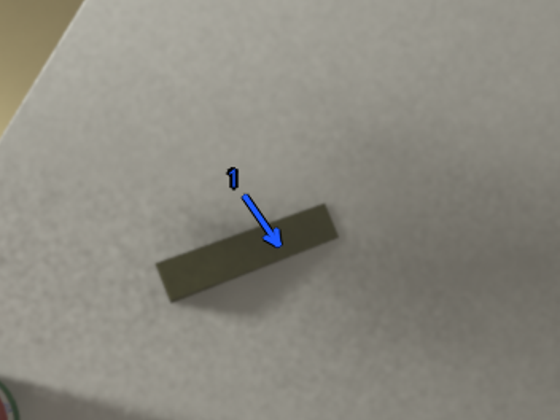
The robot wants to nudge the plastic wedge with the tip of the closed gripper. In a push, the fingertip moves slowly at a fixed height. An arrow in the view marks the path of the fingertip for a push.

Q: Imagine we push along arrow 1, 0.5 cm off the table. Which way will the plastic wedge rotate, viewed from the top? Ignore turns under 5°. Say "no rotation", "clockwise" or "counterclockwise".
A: clockwise
